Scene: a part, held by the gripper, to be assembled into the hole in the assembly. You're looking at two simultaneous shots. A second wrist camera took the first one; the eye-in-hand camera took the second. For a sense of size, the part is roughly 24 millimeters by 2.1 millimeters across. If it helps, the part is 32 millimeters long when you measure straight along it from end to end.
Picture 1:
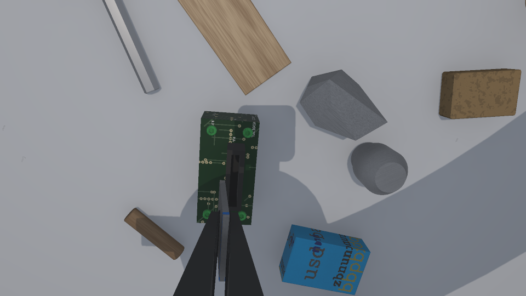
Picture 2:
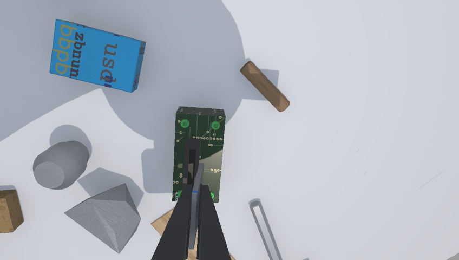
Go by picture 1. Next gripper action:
Tilt the part's rear end 4° left, pivoting on its leading end. Shift the part 5.3 mm right and 2.6 mm toward the camera. Then guide it straight in.
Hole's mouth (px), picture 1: (234, 181)
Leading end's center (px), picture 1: (220, 207)
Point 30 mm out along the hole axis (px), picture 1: (234, 208)
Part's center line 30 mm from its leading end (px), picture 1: (223, 246)
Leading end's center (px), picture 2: (200, 186)
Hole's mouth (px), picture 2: (191, 171)
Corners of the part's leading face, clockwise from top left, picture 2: (199, 162), (203, 163), (200, 208), (196, 208)
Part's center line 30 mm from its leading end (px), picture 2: (193, 219)
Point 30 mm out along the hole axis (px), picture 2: (188, 196)
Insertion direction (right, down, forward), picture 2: [-0.07, -0.26, 0.96]
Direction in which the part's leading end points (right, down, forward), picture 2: [0.00, -0.25, 0.97]
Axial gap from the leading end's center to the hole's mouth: 24.3 mm
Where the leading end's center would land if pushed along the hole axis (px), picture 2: (200, 167)
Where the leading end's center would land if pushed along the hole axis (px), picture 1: (222, 186)
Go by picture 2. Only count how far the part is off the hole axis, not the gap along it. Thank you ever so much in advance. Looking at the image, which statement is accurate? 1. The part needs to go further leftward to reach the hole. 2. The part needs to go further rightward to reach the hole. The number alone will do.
1
